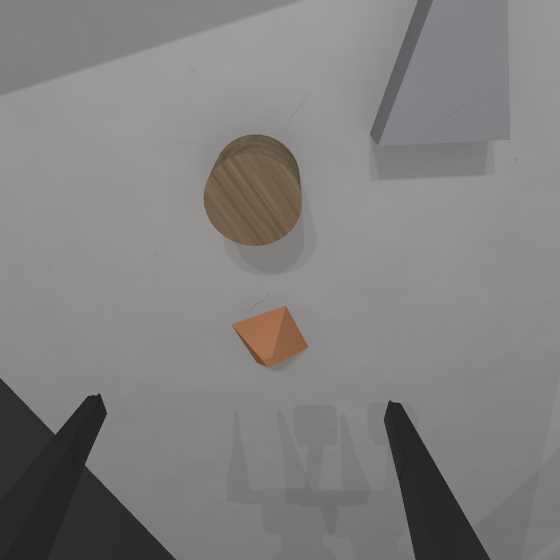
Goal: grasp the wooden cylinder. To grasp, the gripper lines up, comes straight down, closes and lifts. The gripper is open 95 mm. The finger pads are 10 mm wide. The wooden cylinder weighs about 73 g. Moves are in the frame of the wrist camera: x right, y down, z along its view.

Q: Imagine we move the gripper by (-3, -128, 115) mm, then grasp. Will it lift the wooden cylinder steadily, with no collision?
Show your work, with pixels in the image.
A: Open fingertips: (180, 142) and (331, 146)
Their height above the table: 16 mm
Way in: clear.
The fingers overlap it by 27 mm from their tips.
They meet a corner or a slope.
That's too steep for friction to hold.
Answer: No.

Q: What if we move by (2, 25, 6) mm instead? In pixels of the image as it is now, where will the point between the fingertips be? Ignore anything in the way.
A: (252, 471)

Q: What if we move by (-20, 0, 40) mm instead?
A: (208, 377)

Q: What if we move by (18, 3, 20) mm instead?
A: (295, 398)

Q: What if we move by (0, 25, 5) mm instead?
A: (246, 473)
